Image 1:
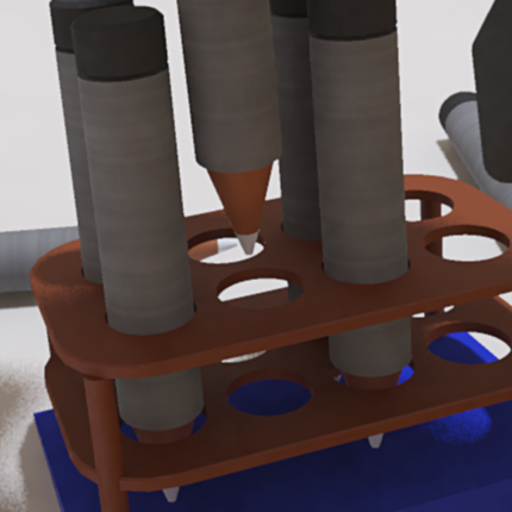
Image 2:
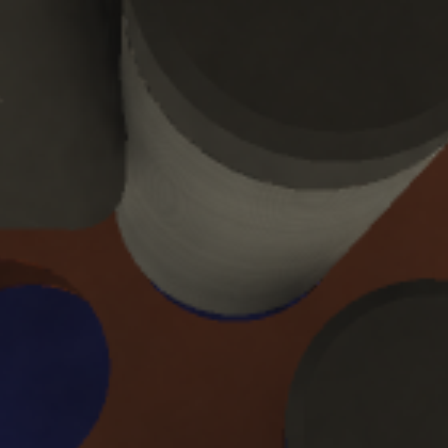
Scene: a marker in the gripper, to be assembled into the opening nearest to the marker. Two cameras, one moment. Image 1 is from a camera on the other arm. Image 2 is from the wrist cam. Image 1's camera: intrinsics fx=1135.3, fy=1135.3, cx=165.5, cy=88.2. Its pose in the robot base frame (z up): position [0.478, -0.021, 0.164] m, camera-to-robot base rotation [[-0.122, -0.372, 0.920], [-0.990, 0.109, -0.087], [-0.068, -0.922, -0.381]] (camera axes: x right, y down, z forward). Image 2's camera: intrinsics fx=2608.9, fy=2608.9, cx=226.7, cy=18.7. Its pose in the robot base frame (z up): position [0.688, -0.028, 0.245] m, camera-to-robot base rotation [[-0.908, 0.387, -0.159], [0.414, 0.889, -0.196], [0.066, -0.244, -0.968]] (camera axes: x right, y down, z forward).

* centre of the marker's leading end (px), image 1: [248, 253]
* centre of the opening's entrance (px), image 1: [260, 287]
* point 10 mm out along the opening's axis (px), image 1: [256, 239]
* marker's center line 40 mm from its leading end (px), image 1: [228, 56]
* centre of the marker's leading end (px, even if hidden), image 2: [221, 227]
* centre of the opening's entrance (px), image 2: [235, 211]
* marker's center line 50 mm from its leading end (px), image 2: [261, 130]
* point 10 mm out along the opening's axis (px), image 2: [231, 196]
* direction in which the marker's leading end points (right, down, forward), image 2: [-0.05, 0.19, 0.98]
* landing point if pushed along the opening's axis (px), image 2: [223, 237]
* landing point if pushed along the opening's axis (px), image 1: [251, 285]

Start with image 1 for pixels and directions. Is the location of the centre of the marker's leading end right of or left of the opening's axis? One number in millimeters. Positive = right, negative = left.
-2

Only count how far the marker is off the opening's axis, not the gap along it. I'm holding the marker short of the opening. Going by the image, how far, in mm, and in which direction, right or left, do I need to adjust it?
2 mm, right

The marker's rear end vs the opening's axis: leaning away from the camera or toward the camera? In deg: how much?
toward, 4.1°

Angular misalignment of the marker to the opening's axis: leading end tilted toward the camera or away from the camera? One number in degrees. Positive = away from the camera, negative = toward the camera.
4.1

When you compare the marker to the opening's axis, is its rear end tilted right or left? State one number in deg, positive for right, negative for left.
-1.0

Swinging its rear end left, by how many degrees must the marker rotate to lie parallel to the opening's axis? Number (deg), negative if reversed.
-1.0

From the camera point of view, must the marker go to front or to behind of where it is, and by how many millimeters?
To front, 1 mm

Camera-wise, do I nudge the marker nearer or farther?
nearer
